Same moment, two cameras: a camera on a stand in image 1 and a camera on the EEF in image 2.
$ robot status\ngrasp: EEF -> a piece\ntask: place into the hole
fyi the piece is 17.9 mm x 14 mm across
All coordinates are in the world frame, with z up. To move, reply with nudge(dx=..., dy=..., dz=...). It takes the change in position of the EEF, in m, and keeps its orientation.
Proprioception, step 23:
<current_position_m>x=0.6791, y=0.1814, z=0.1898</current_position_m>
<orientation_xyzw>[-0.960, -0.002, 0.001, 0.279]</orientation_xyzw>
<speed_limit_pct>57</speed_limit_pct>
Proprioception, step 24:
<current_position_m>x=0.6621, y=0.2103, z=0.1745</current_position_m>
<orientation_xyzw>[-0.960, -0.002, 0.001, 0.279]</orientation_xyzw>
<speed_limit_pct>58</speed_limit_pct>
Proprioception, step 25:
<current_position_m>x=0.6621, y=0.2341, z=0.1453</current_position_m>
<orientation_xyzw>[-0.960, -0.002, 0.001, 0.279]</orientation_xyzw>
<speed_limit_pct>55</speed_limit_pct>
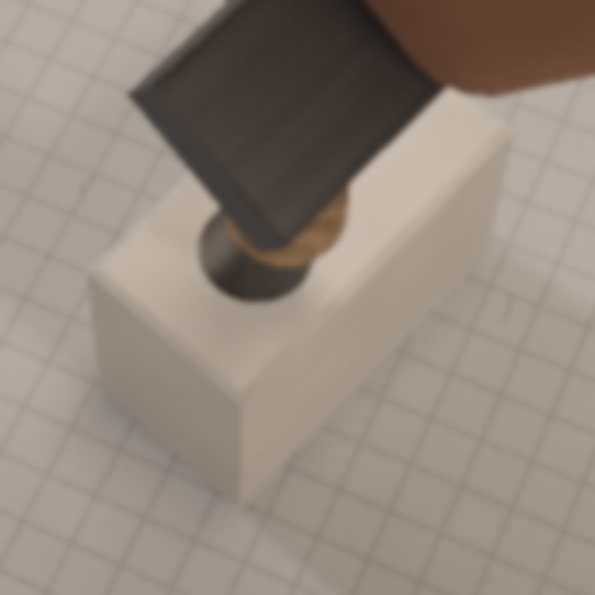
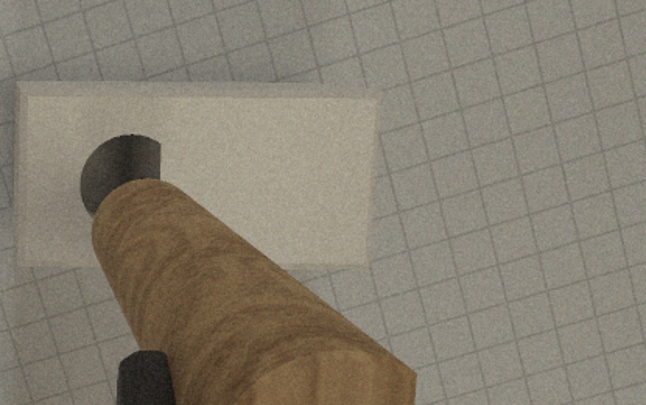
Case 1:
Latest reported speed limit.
55%
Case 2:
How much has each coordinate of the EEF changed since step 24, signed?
x=0.0000, y=0.0238, z=-0.0292
